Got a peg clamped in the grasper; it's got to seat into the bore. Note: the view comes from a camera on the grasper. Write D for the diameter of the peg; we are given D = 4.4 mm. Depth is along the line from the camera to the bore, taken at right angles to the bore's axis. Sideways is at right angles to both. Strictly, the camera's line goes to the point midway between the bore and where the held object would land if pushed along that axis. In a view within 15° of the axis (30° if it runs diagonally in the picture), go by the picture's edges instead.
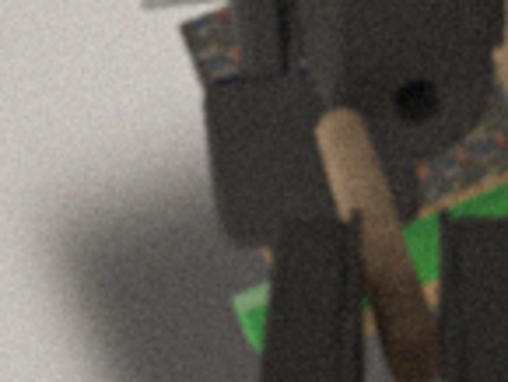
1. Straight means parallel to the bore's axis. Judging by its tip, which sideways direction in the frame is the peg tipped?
Right

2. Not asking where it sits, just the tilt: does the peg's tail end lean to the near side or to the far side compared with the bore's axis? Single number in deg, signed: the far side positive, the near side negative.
0

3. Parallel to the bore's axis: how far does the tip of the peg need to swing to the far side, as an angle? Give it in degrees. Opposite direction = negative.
0

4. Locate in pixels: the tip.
(340, 129)

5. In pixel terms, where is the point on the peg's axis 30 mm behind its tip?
(413, 350)

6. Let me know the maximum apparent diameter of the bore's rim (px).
52 px

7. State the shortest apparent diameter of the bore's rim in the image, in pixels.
43 px

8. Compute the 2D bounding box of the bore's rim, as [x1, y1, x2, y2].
[393, 77, 442, 124]

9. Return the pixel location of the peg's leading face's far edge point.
(350, 146)

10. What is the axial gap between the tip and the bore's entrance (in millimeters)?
1.9 mm

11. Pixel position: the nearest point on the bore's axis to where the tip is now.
(424, 110)

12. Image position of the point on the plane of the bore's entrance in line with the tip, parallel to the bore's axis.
(335, 119)
